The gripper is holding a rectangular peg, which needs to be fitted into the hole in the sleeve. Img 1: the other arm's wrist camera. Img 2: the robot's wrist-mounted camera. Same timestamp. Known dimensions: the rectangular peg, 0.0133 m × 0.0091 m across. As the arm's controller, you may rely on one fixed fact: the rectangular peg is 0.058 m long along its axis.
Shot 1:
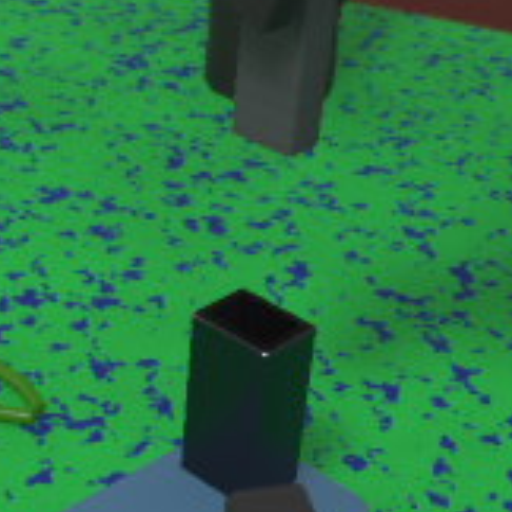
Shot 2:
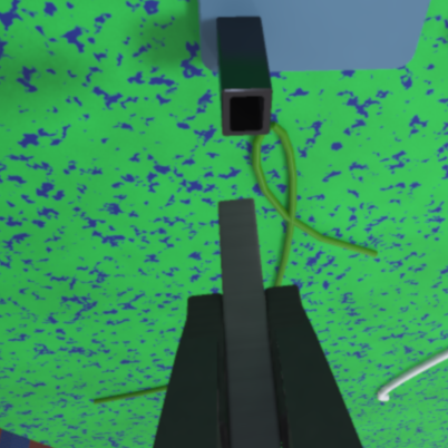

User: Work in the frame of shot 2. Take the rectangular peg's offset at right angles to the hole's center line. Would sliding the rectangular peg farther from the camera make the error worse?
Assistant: Yes
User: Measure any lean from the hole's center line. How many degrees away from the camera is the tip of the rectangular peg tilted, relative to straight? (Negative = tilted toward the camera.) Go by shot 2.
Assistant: 2°
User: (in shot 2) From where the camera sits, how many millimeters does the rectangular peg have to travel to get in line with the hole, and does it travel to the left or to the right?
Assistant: 5.0 mm, to the right
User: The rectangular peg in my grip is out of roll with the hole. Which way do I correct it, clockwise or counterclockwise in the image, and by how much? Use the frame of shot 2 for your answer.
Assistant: Clockwise, by 3°.
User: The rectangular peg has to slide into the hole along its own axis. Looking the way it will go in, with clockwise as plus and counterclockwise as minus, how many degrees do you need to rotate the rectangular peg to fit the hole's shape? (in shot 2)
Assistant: +3°
